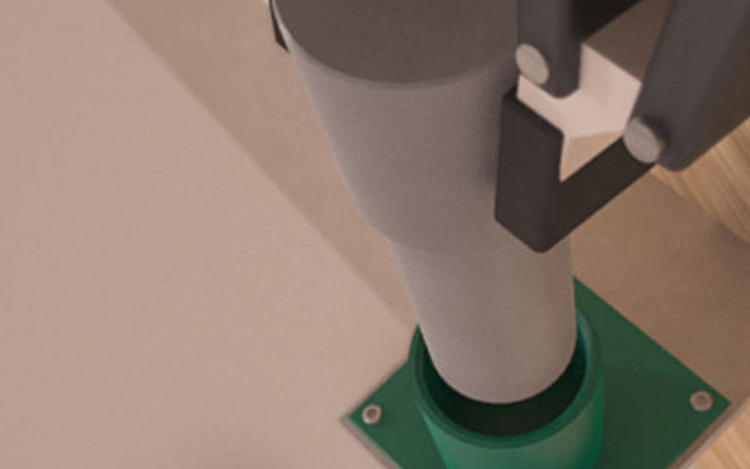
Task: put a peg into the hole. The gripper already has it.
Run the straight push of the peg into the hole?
Yes. It's lined up and straight, so slide it straight in.
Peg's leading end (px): (501, 333)
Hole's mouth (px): (503, 356)
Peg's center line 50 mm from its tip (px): (475, 211)
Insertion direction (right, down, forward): [0.17, 0.39, 0.90]
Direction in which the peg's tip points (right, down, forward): [0.17, 0.39, 0.90]
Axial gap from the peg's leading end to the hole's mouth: 9.1 mm
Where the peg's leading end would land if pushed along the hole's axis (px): (505, 350)
